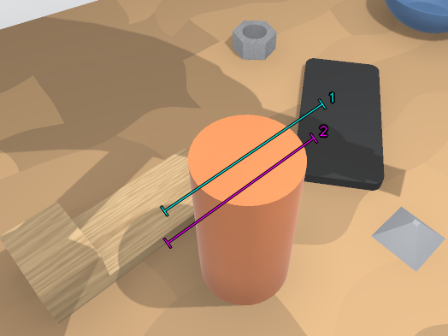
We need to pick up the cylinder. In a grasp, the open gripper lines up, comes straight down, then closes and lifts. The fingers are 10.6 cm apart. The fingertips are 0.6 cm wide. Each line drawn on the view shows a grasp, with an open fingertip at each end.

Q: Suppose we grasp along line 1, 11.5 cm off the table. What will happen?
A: The fingers miss it, and close on air.
